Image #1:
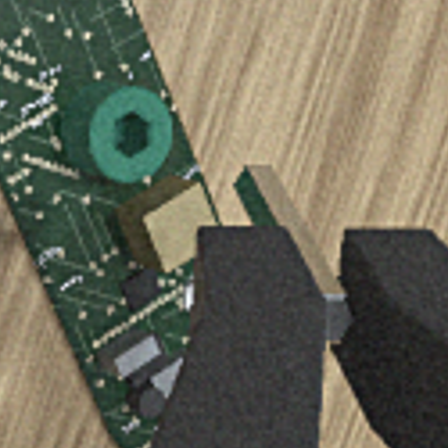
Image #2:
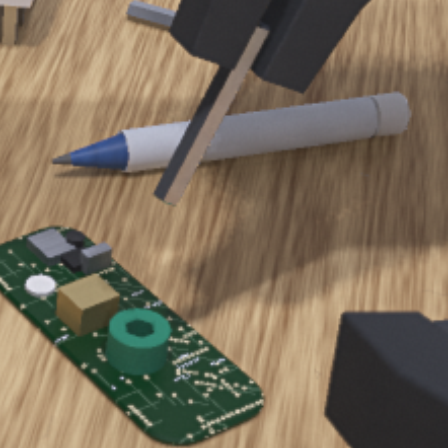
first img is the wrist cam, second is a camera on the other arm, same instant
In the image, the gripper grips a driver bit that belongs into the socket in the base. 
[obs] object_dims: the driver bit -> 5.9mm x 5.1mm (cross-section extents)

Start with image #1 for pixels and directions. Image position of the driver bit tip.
(256, 184)
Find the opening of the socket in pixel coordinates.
(133, 135)
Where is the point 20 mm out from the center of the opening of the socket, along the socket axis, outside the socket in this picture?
(216, 155)
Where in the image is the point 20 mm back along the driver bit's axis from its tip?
(291, 249)
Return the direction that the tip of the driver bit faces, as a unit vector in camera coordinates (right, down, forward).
[0.01, -0.41, 0.91]
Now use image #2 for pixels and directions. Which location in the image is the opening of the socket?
(140, 326)
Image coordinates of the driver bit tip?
(165, 199)
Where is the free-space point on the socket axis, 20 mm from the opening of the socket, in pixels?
(150, 251)
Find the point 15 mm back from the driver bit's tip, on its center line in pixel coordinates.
(200, 131)
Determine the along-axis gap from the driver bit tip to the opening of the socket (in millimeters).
31
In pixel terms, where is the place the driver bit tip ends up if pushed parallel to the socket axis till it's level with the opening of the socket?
(147, 320)
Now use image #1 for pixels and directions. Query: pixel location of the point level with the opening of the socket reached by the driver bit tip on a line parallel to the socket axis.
(120, 150)
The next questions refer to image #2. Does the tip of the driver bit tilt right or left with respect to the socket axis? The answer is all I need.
left
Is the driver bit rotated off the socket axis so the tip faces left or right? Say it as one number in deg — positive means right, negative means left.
-19
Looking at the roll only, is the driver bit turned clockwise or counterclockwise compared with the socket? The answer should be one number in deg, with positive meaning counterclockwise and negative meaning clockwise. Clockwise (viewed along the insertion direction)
-24
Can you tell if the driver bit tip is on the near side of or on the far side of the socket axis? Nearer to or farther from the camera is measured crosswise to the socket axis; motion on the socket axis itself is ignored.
far side
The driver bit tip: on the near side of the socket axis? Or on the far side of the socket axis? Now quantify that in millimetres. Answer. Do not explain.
2 mm to the far side
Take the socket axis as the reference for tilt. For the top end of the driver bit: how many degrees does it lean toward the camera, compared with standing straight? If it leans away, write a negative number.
-18°
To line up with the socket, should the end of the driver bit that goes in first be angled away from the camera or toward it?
away
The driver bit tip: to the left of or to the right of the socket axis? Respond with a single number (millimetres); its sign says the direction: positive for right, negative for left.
+1
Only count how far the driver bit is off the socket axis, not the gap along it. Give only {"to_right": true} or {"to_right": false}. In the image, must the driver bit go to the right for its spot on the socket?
{"to_right": false}
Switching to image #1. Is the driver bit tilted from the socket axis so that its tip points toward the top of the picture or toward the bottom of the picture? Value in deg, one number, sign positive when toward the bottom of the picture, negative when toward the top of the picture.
-17
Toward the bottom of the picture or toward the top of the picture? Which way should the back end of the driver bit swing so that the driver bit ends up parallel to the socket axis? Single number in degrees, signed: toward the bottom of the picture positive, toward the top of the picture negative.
-17
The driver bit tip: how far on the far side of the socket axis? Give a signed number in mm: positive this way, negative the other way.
-1
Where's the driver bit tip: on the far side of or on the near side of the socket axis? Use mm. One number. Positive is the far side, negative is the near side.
-1
